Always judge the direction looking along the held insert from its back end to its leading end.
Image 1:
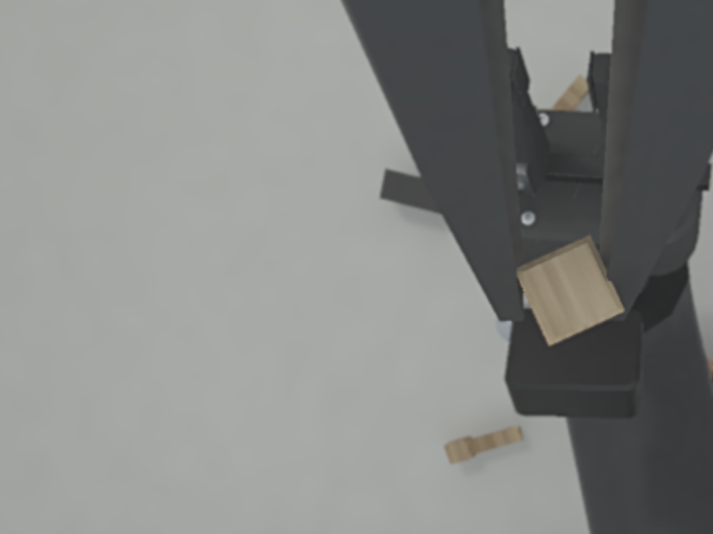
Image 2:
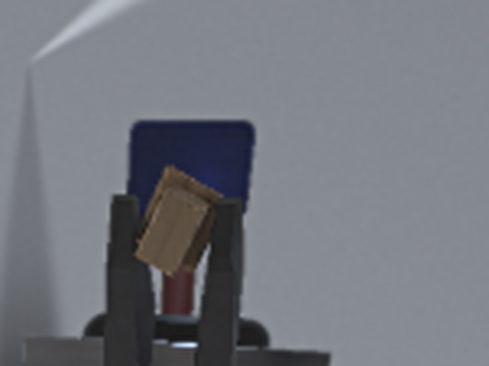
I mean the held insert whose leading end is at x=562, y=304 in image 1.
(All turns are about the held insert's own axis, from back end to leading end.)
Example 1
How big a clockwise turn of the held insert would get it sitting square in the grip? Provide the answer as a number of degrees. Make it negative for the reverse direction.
24
